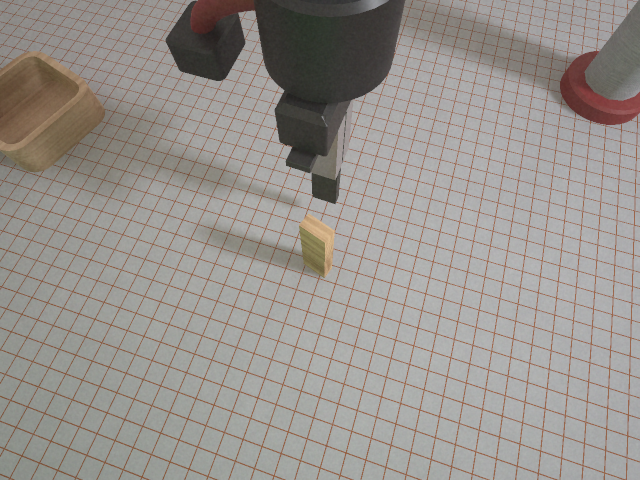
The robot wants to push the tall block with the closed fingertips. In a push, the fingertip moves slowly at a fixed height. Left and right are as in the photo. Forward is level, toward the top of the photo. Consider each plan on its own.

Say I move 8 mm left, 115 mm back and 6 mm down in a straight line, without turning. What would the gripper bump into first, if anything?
The tall block

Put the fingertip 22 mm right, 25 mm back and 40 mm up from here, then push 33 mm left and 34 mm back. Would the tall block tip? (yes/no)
yes

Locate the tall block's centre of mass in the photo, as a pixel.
(317, 249)

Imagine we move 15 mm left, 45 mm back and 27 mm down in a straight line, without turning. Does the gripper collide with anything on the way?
Yes

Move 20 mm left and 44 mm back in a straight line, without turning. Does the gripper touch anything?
Yes.
